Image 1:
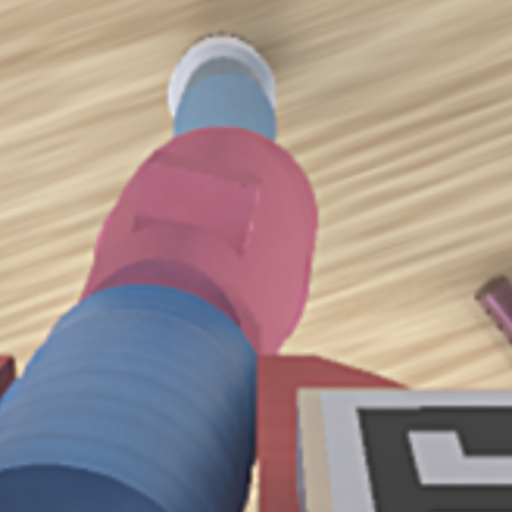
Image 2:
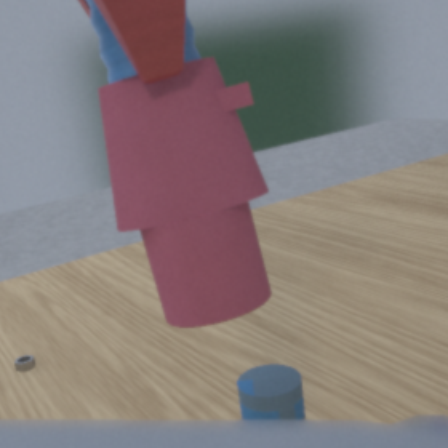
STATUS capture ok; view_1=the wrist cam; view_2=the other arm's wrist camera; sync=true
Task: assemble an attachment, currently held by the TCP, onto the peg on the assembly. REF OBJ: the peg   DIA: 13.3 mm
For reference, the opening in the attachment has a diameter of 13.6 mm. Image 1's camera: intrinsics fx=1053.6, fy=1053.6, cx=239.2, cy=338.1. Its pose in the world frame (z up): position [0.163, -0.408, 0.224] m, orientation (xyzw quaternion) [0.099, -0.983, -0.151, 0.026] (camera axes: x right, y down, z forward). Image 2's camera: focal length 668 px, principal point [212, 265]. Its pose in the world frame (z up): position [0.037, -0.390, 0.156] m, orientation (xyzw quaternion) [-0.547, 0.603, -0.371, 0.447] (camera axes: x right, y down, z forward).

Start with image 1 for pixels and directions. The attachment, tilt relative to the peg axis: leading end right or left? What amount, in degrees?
8 deg right
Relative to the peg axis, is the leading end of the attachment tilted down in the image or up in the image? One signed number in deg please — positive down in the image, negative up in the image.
-6
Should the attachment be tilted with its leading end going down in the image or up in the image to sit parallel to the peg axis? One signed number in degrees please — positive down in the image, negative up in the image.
6
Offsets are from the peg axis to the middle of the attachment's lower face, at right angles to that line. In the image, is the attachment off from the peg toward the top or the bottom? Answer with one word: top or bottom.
bottom
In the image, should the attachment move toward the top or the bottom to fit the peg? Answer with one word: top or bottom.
top
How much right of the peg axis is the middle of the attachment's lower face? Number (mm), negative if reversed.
0
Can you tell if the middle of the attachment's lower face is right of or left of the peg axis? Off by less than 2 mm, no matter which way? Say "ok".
ok
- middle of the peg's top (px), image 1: [225, 128]
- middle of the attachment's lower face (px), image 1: [225, 218]
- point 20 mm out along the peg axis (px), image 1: [226, 148]
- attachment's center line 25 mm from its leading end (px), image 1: [191, 296]
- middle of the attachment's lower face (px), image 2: [218, 307]
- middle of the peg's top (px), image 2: [269, 379]
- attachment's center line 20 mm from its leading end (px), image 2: [192, 208]
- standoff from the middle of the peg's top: 18 mm
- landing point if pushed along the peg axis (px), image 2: [230, 388]
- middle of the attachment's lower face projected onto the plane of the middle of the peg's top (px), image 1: [223, 191]
